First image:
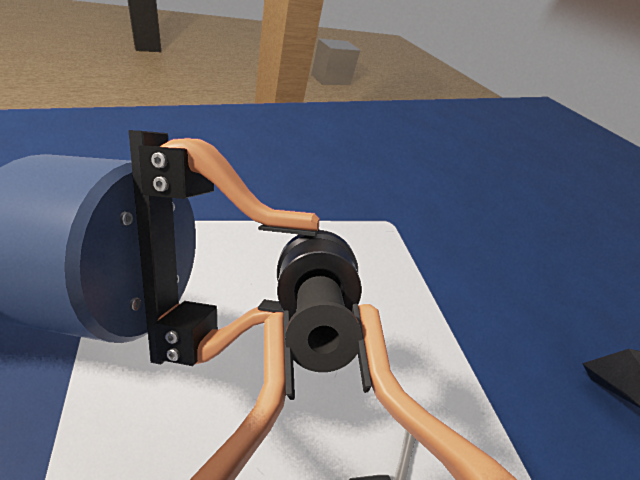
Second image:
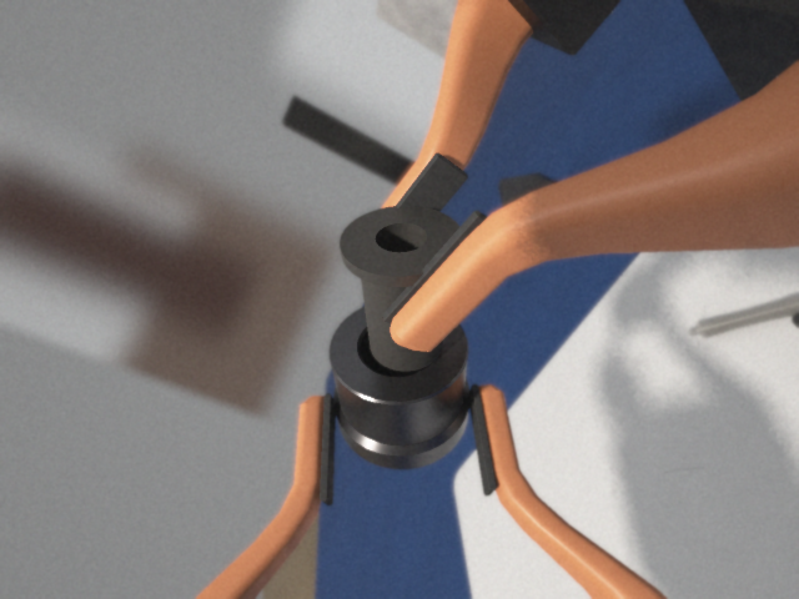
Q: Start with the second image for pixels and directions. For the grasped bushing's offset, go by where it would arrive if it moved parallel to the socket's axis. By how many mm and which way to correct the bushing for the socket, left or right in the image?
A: 2 mm left
